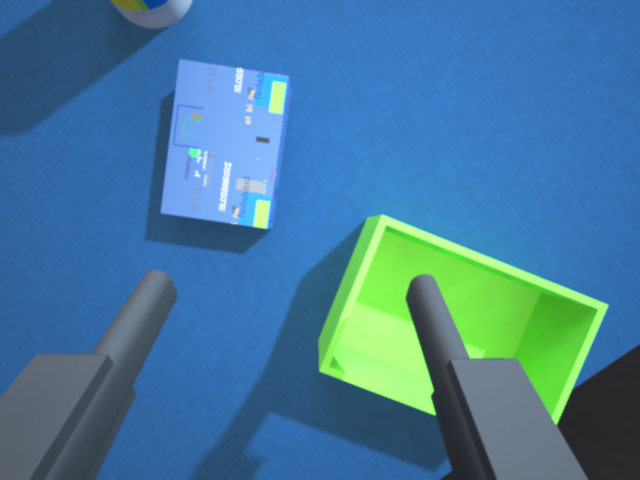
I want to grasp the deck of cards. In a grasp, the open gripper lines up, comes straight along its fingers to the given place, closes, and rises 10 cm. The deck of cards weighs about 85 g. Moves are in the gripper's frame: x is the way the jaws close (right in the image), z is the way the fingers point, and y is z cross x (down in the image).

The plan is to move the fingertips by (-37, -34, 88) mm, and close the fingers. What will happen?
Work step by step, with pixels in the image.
Open fingertips: (155, 139) and (323, 143)
Their height above the table: 12 mm
Way in: clear.
The fingers overlap it by 14 mm from their tips.
Width at the pads: 65 mm
Once gripped, the pads press on it about 5° from head-on.
Weight: about 85 g
Center of mass: (228, 149)
The pads can hold that.
Answer: It's held firmly, and lifts cleanly.

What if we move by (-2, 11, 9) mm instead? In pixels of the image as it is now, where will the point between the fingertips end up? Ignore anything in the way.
(289, 289)

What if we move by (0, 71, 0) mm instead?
(296, 369)

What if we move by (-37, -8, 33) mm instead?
(224, 228)

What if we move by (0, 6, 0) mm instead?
(292, 295)

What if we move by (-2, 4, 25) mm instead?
(292, 255)

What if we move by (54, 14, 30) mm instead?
(393, 265)

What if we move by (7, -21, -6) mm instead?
(306, 260)

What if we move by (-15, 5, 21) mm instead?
(265, 261)
